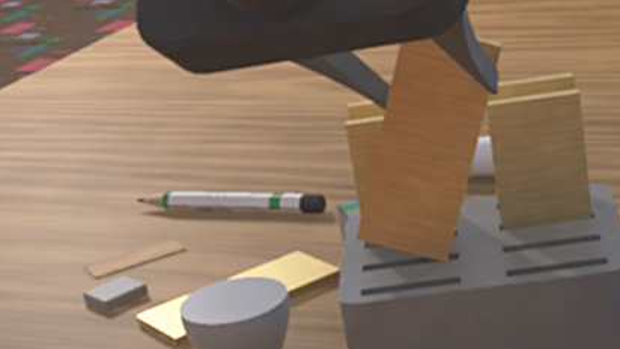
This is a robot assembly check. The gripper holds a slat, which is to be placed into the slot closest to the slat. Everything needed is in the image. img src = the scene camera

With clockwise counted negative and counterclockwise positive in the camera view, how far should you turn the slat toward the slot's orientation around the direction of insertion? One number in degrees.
+9°

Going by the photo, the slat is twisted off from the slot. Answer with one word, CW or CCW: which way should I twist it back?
CCW

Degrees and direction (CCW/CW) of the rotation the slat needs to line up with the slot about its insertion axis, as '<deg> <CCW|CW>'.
9 CCW

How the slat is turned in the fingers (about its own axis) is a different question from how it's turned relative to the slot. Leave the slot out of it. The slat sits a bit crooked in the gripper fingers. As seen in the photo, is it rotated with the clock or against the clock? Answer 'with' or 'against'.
against

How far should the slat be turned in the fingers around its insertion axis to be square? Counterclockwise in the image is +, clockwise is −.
-13°

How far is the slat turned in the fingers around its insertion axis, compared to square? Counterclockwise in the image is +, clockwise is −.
13°

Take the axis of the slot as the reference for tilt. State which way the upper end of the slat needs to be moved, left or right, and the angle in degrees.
Left, 21 degrees

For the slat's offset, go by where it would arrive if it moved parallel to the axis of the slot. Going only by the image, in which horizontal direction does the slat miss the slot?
Leftward
